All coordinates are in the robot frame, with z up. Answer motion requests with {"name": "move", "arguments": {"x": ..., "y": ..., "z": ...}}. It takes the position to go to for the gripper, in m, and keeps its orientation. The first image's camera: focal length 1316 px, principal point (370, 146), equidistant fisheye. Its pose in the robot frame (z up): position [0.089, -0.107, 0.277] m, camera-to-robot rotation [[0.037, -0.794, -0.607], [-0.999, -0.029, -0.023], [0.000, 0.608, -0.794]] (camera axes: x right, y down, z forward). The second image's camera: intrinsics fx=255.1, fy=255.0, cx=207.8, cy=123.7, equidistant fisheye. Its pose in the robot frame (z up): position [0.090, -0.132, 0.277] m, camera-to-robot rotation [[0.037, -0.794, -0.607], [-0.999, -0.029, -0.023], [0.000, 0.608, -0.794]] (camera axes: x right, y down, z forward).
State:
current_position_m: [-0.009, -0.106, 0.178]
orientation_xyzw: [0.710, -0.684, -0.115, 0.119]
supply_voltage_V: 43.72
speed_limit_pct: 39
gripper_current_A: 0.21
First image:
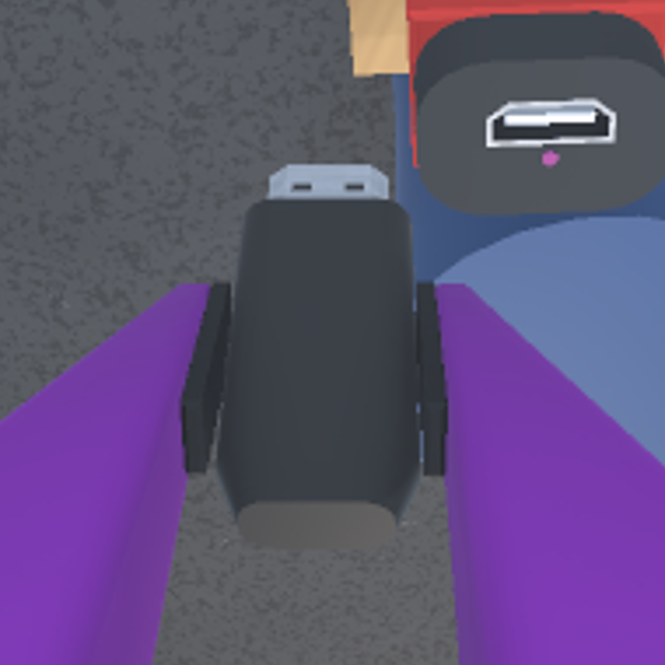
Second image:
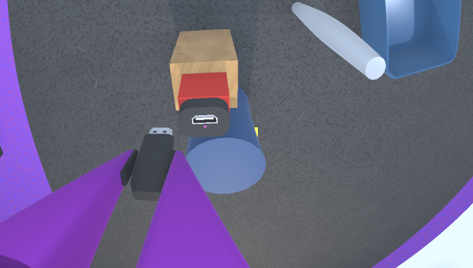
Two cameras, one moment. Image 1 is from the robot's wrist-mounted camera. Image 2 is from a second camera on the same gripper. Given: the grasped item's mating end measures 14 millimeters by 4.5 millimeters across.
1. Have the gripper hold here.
{"name": "move", "arguments": {"x": -0.009, "y": -0.106, "z": 0.178}}
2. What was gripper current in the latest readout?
0.21 A
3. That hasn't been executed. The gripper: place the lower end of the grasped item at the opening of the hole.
{"name": "move", "arguments": {"x": -0.004, "y": -0.133, "z": 0.172}}
